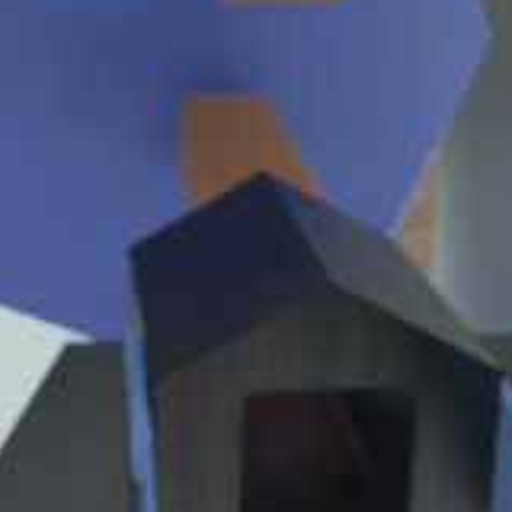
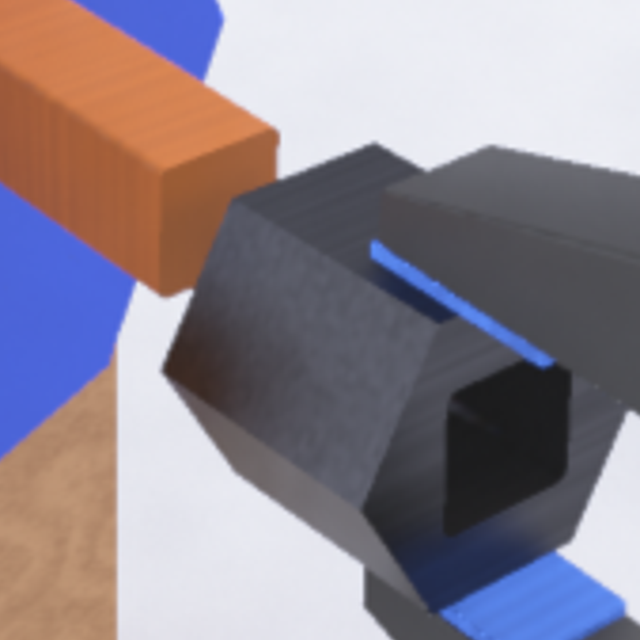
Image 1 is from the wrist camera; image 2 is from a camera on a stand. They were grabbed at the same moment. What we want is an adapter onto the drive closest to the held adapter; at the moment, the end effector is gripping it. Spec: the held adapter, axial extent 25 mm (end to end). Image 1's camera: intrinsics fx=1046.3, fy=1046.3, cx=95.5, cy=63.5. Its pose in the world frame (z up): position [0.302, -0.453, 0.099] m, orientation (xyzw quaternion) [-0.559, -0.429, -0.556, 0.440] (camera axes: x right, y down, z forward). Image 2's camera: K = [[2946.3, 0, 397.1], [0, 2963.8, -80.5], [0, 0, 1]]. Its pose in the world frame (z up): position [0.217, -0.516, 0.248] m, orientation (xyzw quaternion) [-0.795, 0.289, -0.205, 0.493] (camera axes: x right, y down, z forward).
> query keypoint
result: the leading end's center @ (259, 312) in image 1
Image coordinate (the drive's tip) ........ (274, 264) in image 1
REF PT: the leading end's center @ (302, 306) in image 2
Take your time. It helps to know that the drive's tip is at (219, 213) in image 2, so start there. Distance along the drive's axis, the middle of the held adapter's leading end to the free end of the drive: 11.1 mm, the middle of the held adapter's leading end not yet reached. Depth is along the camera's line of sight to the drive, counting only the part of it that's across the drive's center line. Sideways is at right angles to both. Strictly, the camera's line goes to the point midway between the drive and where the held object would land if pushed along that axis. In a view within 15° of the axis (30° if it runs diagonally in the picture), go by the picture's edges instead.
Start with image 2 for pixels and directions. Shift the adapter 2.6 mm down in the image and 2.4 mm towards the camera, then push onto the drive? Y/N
No. That move goes the wrong way. Tilt the adapter's back end 2.2° away from the camera, pivoting on its leading end. Move the adapter 2.6 mm up in the image and 2.4 mm towards the camera. Then slide it straight on.
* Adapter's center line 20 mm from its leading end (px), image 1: (310, 429)
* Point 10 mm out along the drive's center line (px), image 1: (292, 307)
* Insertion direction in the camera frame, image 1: [-0.01, -0.24, 0.97]
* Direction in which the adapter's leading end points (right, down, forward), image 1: [-0.05, -0.23, 0.97]
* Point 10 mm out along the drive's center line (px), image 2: (295, 263)
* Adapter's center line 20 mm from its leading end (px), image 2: (465, 410)
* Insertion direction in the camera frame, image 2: [-0.66, -0.35, 0.66]
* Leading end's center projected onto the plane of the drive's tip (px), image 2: (218, 249)
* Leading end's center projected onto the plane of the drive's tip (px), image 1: (242, 263)
